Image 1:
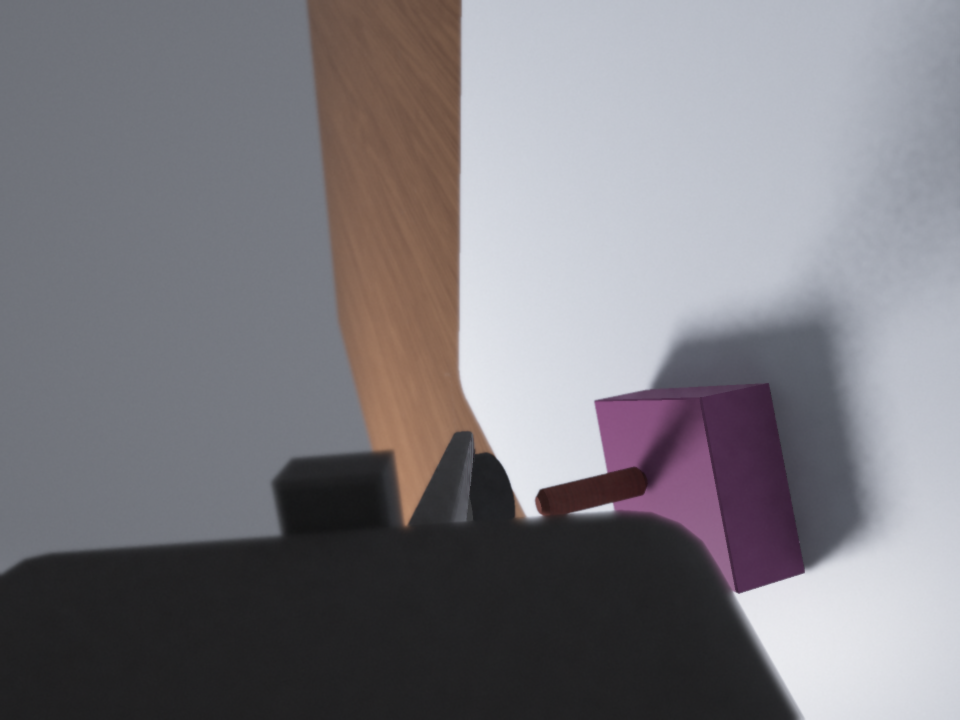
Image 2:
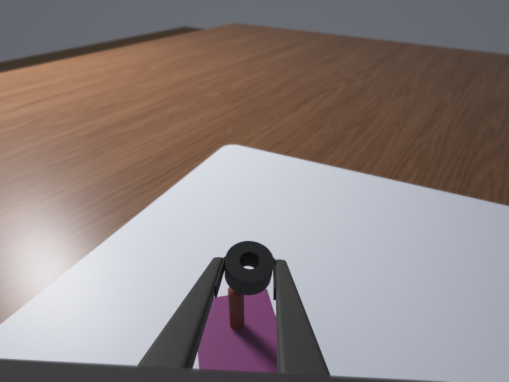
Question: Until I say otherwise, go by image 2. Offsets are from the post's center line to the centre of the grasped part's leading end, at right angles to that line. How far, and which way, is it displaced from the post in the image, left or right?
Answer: 6 mm right
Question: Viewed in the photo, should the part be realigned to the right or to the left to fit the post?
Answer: Left
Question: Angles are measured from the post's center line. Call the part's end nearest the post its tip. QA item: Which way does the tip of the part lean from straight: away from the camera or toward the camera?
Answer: The tip leans 10° away from the camera.
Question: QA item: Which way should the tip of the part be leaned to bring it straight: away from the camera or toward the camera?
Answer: The tip should be leaned 10° toward the camera.
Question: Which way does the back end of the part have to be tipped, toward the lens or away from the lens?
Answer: Away from the lens
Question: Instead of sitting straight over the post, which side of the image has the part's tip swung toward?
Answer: Left
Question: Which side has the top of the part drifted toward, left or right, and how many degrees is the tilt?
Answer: Right, 4°
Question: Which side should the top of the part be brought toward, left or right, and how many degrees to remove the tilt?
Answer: Left, 4°
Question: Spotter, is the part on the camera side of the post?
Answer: Yes
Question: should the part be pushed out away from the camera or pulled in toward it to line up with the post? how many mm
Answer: pushed out away from the camera, 3 mm
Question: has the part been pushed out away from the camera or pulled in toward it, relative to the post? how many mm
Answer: pulled in toward the camera, 3 mm
